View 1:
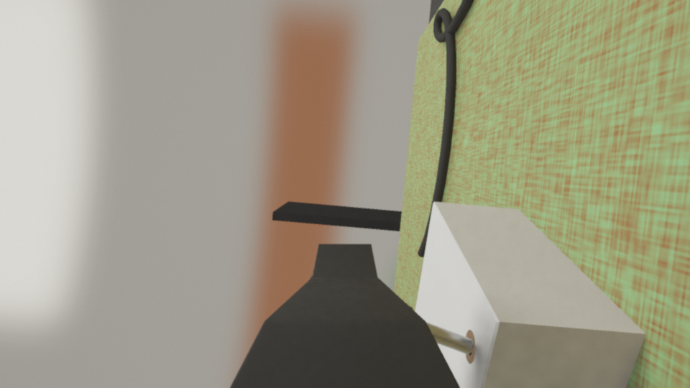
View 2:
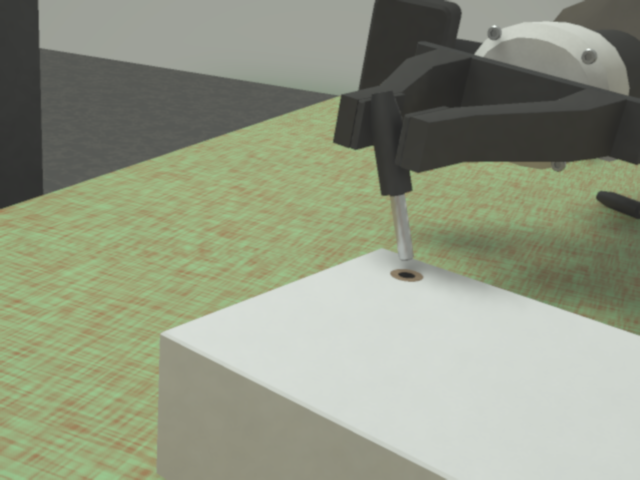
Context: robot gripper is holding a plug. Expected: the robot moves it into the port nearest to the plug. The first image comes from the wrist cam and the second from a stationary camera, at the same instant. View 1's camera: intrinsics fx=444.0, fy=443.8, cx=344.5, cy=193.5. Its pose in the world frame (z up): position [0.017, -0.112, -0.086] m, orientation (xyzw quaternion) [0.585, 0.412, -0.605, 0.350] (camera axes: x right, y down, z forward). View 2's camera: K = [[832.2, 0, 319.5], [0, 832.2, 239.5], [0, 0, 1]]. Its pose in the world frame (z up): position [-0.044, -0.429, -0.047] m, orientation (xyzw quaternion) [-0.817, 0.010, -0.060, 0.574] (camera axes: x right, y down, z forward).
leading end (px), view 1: (470, 347)
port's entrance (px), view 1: (469, 346)
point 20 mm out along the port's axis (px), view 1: (395, 340)
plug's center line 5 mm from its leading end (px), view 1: (452, 340)
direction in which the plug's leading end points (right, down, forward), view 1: [0.92, 0.37, 0.10]
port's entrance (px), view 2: (406, 275)
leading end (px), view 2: (406, 259)
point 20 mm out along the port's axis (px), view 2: (416, 201)
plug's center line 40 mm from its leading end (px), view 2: (384, 108)
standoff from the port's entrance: 1.9 mm
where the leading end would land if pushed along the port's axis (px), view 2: (405, 266)
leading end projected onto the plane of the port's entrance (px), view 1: (478, 347)

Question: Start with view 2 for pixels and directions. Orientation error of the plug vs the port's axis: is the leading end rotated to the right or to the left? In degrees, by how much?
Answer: right, 15°

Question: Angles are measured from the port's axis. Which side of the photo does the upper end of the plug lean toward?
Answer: The left.

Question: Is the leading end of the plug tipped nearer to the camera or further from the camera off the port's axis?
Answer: nearer

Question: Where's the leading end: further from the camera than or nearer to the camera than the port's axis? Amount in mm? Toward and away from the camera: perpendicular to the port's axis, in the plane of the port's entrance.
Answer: further, 6.4 mm

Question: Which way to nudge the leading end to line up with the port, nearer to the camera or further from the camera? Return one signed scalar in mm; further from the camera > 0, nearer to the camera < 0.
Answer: -6.4
